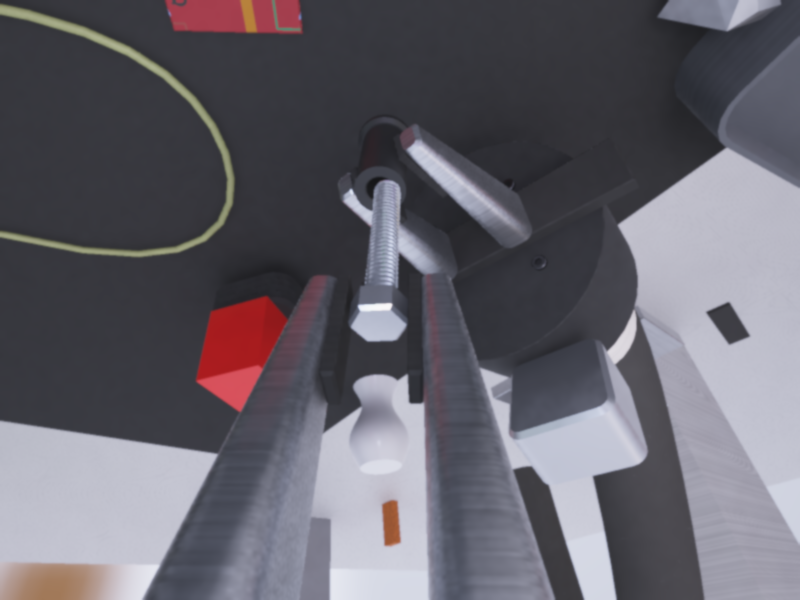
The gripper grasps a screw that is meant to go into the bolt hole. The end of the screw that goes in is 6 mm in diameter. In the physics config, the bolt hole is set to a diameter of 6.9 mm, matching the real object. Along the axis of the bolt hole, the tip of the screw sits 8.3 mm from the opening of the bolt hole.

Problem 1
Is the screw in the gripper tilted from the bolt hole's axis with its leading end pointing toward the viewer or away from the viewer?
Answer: Toward
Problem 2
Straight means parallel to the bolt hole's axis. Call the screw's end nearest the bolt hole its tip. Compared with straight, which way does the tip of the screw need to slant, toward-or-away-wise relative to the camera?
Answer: Away from the camera
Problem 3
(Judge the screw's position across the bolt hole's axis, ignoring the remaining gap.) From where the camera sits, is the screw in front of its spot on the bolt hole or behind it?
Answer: in front
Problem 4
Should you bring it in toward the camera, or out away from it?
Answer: Out away from it
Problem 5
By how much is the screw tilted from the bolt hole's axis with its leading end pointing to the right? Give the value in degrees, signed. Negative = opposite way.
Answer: -0.8
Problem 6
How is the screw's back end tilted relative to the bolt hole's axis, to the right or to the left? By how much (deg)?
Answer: Right, 0.8°
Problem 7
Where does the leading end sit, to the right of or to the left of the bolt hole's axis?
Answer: Right
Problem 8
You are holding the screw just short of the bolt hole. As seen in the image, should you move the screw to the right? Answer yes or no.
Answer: No
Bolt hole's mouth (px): (380, 190)
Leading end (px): (387, 190)
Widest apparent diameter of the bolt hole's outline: 28 px
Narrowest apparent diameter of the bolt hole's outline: 25 px
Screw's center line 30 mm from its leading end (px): (381, 285)
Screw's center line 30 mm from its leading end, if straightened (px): (379, 276)
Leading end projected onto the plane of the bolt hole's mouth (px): (389, 173)
